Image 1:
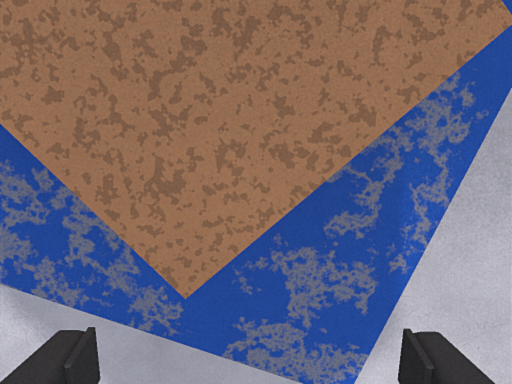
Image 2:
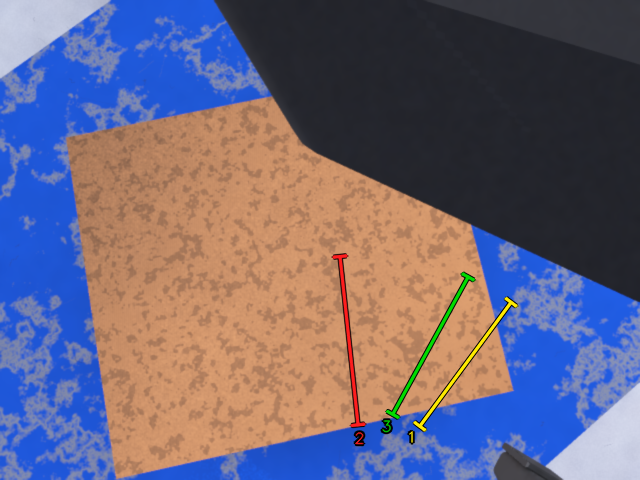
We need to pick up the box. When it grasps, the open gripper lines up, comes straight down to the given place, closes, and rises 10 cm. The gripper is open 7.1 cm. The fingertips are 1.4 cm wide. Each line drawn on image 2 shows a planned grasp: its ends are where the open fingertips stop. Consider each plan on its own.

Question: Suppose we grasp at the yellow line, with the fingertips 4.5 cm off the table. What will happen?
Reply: It slips out as the fingers close.

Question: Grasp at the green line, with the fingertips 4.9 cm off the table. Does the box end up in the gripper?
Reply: No
